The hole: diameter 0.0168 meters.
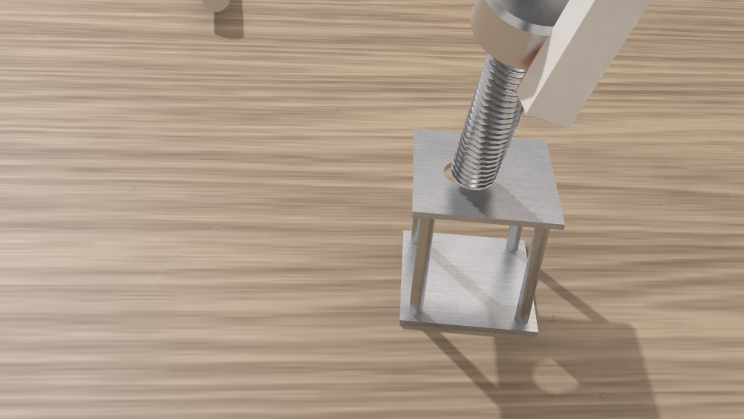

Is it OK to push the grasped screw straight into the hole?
Not yet. Swing the grasped screw's upper end 6.7° left and 20.6° farther from the camera, pivoting on its tip. Shift the grasped screw 2 mm left and 5 mm farther from the camera. Then guide it straight in.
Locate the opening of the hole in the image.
(468, 173)
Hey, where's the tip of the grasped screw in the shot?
(473, 172)
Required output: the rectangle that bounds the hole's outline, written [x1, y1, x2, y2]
[443, 160, 492, 187]
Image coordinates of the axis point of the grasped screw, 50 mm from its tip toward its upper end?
(510, 71)
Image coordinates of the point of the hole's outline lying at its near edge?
(466, 186)
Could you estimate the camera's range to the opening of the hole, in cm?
29.2 cm
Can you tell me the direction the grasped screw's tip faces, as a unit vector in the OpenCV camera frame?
[-0.11, 0.54, 0.83]
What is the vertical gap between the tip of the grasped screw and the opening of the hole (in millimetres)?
4 mm
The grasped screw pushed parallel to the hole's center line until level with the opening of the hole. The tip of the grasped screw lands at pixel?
(471, 181)
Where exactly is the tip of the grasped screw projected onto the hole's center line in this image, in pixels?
(469, 164)
